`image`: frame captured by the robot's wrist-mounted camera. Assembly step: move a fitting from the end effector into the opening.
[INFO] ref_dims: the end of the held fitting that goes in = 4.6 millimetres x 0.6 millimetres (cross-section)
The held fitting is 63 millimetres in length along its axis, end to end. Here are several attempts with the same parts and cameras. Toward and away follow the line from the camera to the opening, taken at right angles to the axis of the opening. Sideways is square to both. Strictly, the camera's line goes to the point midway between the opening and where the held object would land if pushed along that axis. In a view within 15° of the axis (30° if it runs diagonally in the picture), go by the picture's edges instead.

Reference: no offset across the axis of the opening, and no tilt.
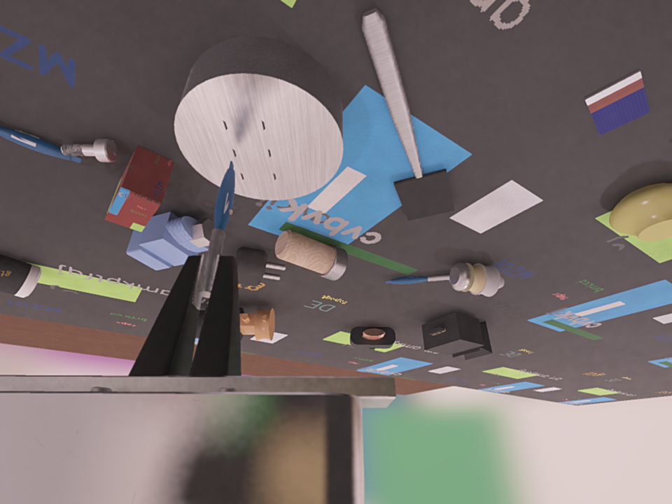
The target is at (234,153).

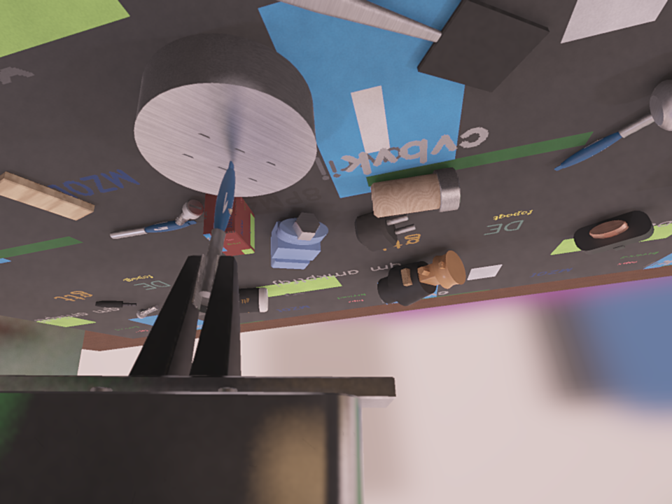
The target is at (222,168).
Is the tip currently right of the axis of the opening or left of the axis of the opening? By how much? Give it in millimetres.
4.2 mm right

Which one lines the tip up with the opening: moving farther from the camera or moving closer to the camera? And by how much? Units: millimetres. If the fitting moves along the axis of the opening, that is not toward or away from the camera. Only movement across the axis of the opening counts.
5.2 mm farther

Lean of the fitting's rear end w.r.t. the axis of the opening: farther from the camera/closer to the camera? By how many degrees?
6 degrees closer

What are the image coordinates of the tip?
(232,163)

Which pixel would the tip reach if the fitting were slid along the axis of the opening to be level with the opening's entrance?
(232,162)

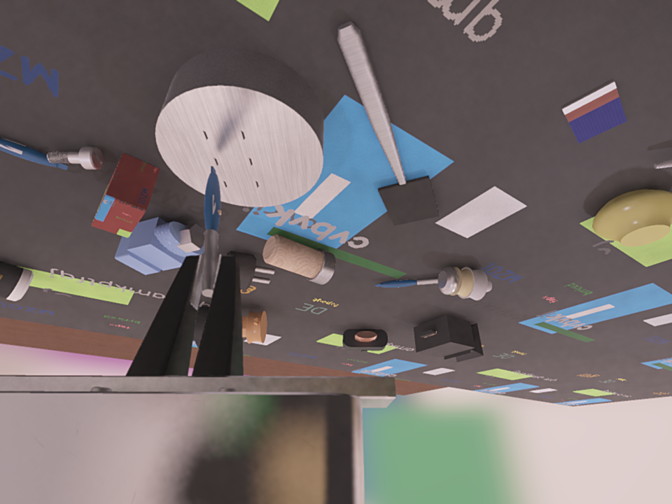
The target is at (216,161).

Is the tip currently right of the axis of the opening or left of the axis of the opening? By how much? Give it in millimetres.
0.4 mm left

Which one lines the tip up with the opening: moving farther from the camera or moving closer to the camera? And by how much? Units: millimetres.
1.2 mm farther

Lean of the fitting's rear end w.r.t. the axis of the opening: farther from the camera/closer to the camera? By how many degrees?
7 degrees closer

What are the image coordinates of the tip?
(213,168)

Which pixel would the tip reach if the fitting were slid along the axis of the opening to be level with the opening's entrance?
(215,159)

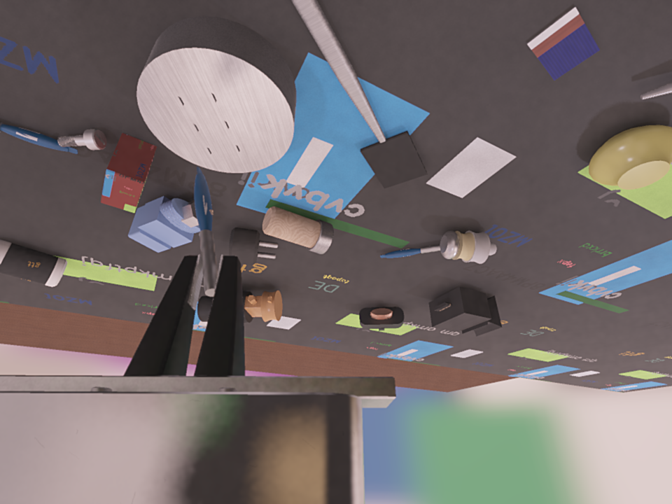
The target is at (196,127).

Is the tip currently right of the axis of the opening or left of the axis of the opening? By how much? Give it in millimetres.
5.9 mm right

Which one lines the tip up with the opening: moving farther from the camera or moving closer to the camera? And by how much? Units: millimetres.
7.7 mm farther

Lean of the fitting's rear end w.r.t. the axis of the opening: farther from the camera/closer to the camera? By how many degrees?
9 degrees closer

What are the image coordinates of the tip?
(199,169)

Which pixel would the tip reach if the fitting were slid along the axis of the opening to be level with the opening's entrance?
(211,121)

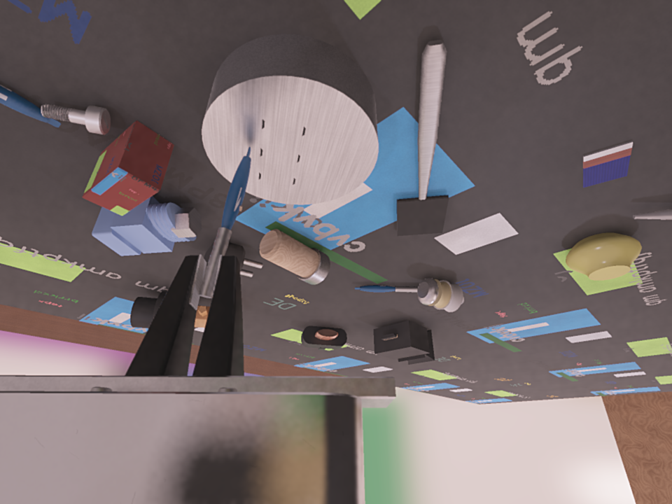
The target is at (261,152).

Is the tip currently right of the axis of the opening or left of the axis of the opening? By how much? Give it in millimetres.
4.7 mm left

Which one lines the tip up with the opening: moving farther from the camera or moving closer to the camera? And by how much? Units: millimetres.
1.4 mm farther

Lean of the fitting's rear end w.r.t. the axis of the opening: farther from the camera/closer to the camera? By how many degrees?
14 degrees farther

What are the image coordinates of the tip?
(250,148)

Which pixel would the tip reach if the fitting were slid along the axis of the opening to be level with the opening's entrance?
(250,147)

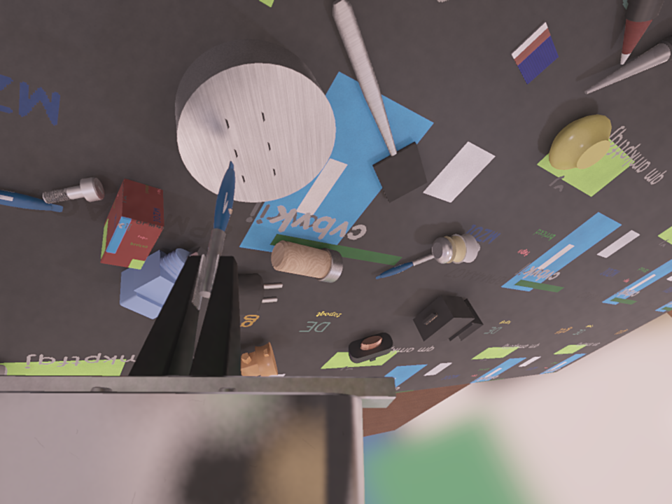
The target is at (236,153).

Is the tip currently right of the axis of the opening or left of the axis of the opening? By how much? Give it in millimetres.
2.5 mm left

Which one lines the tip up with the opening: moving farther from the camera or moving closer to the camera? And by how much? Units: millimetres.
2.9 mm farther

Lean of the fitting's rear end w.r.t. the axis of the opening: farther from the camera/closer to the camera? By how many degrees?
9 degrees farther

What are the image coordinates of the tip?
(232,163)

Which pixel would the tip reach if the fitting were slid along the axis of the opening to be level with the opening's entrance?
(229,149)

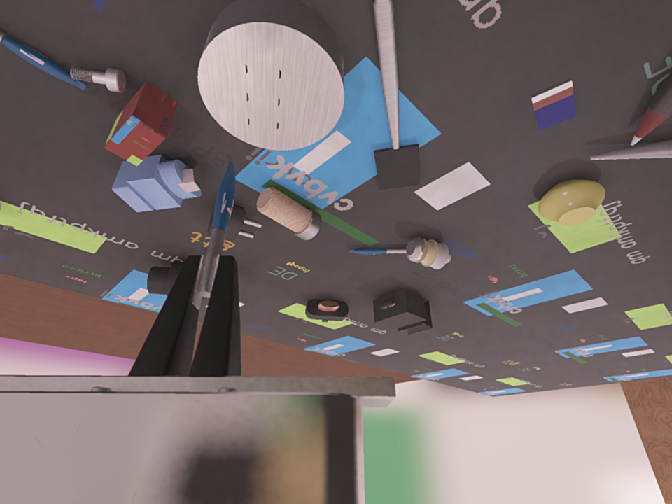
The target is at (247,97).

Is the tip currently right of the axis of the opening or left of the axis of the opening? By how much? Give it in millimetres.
0.9 mm left

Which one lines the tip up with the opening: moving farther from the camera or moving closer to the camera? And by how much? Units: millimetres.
0.8 mm farther

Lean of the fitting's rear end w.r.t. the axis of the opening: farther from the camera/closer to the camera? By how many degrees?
0 degrees

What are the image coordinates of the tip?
(232,163)

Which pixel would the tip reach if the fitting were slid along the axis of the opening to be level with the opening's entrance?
(246,95)

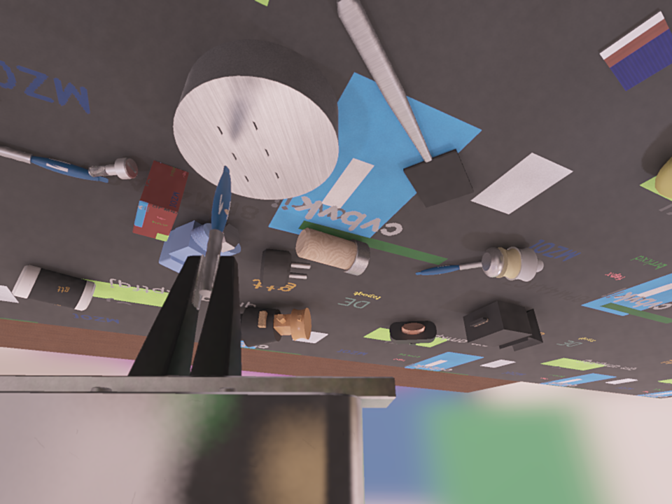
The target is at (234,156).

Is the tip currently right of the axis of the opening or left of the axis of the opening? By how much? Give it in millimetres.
2.0 mm left

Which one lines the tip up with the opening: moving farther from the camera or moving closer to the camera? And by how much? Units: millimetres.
1.3 mm farther

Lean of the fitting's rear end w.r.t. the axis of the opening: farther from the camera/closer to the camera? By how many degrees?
4 degrees closer

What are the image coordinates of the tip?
(227,167)

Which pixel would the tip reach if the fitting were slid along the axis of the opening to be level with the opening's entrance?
(230,153)
